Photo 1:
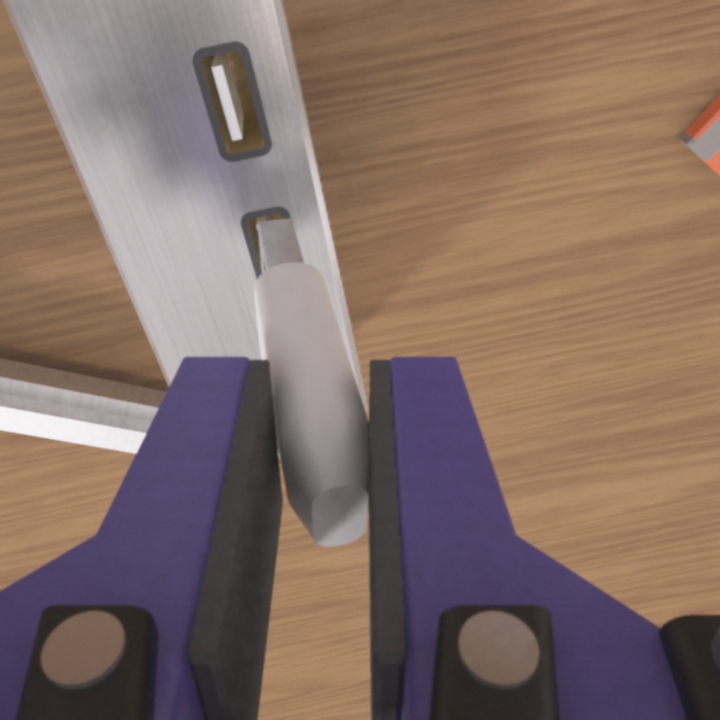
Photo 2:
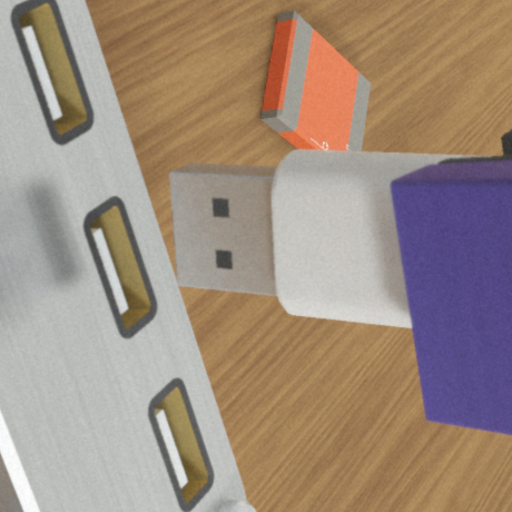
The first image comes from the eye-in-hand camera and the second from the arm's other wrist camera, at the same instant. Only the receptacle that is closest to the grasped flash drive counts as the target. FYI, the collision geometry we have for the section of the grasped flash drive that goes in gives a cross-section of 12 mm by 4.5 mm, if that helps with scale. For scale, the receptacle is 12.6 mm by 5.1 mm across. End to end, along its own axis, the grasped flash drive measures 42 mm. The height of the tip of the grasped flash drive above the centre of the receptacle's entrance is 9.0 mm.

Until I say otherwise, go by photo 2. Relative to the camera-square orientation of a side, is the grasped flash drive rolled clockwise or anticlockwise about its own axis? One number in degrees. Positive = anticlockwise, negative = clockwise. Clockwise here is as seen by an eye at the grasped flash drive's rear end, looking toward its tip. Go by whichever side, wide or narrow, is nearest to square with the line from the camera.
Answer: 17
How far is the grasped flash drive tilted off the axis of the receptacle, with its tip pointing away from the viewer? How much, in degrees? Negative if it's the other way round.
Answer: -8
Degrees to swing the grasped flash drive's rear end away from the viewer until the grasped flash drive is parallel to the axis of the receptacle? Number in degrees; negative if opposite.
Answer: -8
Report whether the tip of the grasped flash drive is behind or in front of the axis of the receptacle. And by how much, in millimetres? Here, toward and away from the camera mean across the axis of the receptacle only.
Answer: In front, 1 mm
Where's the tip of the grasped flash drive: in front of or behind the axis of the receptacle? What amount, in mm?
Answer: In front, 1 mm
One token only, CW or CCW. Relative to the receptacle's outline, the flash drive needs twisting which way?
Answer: CCW
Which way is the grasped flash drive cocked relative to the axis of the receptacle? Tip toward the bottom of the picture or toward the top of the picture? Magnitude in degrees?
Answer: Up, 7°
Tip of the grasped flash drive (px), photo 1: (277, 256)
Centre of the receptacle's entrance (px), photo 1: (274, 254)
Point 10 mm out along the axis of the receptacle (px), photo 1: (276, 287)
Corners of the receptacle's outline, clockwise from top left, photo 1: (246, 219), (281, 212), (300, 287), (268, 293)
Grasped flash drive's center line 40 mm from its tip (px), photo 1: (335, 498)
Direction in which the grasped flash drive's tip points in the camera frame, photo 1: [-0.22, -0.68, 0.69]
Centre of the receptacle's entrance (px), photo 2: (121, 267)
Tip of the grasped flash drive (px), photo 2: (182, 224)
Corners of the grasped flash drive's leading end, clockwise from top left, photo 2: (167, 171), (189, 162), (197, 273), (176, 286)
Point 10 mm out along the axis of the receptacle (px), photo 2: (196, 264)
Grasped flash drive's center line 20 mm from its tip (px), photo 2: (369, 237)
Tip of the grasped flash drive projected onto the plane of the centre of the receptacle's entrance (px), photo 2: (116, 228)
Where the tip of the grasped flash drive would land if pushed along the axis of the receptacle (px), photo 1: (276, 228)
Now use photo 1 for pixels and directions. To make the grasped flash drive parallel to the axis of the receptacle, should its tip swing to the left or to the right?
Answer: Right
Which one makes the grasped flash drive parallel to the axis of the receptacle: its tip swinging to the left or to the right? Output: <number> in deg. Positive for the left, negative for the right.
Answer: -7
